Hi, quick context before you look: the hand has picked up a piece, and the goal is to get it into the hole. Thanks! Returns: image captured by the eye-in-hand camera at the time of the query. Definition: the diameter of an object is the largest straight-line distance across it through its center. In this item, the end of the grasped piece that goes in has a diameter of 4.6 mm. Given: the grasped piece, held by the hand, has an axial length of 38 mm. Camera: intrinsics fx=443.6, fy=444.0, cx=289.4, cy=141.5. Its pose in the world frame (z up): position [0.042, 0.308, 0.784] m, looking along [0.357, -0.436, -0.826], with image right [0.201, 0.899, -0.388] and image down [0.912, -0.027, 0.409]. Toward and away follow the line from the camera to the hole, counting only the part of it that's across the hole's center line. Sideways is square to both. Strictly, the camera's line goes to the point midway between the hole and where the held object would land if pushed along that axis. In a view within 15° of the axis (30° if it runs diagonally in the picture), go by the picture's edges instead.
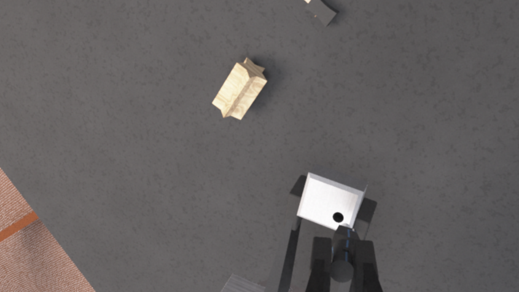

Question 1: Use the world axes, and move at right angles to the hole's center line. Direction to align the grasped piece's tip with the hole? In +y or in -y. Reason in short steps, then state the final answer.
Move right ≈ -5.0 mm, along [0.52, 0.85, 0.00]
Move away from the camera ≈ 3.2 mm, along [0.84, -0.51, 0.20]
y: -5.0 × 0.85 + 3.2 × -0.51 = -5.9 mm
Answer: -y
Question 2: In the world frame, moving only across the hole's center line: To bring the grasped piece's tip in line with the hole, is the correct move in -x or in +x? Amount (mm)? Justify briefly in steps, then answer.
Move right ≈ -5.0 mm, along [0.52, 0.85, 0.00]
Move away from the camera ≈ 3.2 mm, along [0.84, -0.51, 0.20]
x: -5.0 × 0.52 + 3.2 × 0.84 = 0.1 mm
Answer: 0.1 mm +x
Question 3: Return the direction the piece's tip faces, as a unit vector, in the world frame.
[0.16, -0.27, -0.95]
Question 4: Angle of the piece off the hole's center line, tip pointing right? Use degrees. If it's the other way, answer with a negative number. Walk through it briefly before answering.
Tip at (345, 227)
30 mm back along its center line: (342, 260)
If it were straight, that would be at (329, 259)
The difference has a component of 11.5 px right
At about 2.63 px/mm, that's 11.5 / 2.63 = 4.4 mm
Its back end leans asin(4.4 / 30) = 8° that way, so its tip points left
Answer: -8
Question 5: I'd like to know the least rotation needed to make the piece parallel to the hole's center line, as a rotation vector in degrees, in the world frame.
[10, 0, 2]
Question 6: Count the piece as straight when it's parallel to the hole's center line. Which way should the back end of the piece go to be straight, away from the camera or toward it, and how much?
Away from the camera, 5 degrees.
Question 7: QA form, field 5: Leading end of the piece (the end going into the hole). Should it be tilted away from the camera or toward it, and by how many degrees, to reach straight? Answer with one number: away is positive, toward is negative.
-5°
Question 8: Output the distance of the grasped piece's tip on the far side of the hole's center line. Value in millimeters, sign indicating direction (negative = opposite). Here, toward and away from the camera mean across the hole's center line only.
-3.2
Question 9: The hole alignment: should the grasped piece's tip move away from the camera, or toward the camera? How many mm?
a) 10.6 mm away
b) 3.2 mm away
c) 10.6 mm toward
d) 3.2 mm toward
b
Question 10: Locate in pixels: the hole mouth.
(338, 217)
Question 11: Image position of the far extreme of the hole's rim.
(336, 221)
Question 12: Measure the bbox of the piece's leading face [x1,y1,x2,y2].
[340, 222, 350, 232]
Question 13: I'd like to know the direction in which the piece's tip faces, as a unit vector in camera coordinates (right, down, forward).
[0.16, -0.24, 0.96]
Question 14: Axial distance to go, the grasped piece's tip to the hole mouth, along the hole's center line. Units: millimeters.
11.6 mm
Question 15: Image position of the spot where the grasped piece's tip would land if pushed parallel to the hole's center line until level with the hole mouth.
(350, 217)
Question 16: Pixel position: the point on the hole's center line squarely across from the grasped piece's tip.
(332, 227)
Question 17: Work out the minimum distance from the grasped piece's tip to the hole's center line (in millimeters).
5.9
